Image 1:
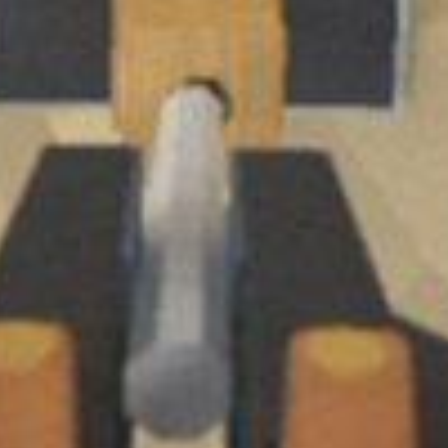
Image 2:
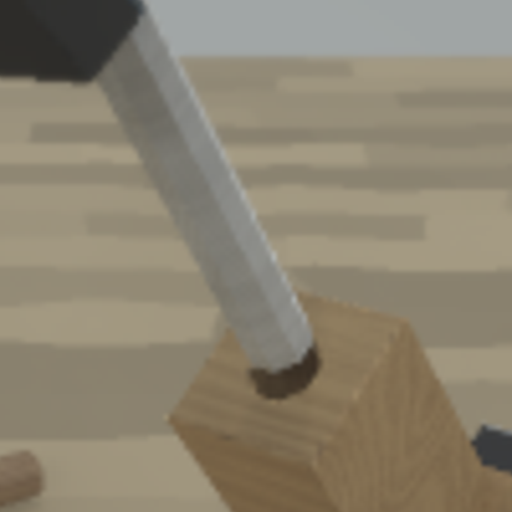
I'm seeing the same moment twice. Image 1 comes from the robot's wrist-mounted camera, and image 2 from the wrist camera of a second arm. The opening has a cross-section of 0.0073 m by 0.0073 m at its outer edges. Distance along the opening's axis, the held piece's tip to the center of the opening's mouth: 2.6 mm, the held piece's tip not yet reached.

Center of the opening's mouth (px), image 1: [201, 109]
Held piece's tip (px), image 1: [191, 115]
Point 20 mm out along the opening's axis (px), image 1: [206, 157]
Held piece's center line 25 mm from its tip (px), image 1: [188, 174]
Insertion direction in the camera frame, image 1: [-0.04, -0.12, 0.99]
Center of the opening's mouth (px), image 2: [284, 367]
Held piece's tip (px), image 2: [280, 343]
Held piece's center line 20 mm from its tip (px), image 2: [211, 212]
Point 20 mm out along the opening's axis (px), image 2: [209, 243]
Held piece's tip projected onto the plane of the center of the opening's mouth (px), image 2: [289, 358]
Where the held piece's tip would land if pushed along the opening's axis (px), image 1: [191, 109]

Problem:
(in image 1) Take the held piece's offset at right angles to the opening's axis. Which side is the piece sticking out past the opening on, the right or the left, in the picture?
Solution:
left

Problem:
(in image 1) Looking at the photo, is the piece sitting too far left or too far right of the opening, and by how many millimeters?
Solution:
Too far left, 1.2 mm

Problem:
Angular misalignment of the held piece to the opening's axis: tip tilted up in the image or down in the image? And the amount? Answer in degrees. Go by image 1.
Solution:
1.4° down

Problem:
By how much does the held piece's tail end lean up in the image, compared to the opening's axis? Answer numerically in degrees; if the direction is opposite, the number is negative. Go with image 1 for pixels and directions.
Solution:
1.4

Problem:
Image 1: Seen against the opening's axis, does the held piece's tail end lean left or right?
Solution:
Left
